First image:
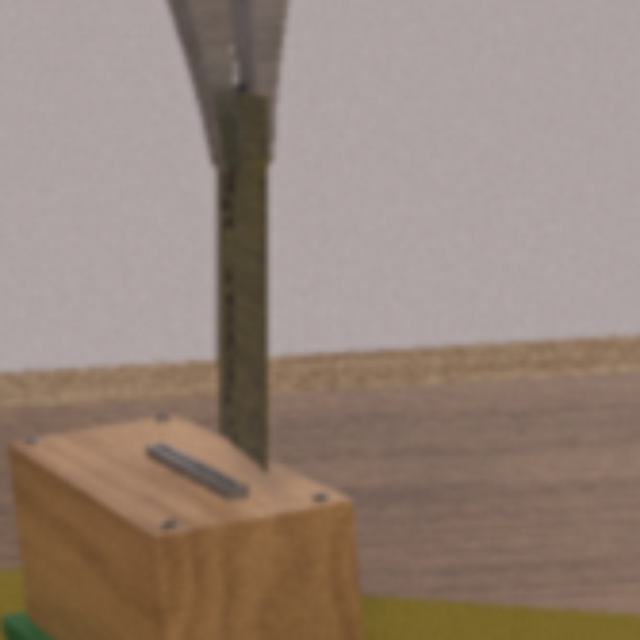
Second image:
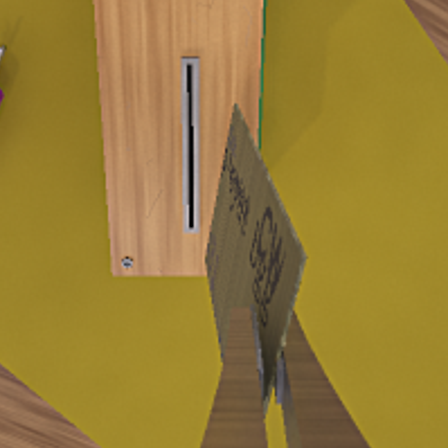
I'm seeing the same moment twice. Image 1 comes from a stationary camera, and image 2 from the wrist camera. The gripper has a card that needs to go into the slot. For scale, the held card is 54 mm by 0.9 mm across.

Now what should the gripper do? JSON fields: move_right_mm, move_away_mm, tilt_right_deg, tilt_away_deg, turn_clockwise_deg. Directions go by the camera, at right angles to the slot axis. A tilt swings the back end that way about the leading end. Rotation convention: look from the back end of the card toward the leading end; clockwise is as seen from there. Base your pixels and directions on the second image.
{"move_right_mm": -9.0, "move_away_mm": -10.1, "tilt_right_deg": -5, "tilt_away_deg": 0, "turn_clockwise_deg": -9}

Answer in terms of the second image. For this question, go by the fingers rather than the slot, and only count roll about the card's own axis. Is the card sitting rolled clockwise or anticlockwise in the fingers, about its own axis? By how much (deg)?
9° clockwise

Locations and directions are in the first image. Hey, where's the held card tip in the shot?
(242, 451)

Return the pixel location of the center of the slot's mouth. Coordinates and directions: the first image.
(194, 464)

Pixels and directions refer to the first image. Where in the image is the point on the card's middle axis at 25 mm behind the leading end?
(241, 349)

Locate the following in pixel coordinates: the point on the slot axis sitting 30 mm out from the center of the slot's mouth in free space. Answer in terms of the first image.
(182, 344)

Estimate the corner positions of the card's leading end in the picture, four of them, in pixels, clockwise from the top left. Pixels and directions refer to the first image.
(219, 433), (222, 433), (267, 471), (264, 472)

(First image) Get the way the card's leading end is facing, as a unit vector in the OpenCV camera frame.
[0.01, 0.98, 0.21]

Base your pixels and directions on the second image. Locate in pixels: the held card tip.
(219, 185)

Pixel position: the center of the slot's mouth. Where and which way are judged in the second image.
(190, 151)

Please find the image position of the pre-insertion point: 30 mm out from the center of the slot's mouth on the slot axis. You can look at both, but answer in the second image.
(188, 194)

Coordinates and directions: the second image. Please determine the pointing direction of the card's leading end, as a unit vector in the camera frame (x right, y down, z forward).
[-0.09, -0.39, 0.92]

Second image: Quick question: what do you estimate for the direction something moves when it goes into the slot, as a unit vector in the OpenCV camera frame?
[0.00, -0.40, 0.92]

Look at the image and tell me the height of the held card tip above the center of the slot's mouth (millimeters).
3.5

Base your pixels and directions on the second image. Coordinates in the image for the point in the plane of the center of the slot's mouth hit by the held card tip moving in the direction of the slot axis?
(219, 180)

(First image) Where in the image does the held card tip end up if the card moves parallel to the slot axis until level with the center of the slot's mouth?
(243, 465)
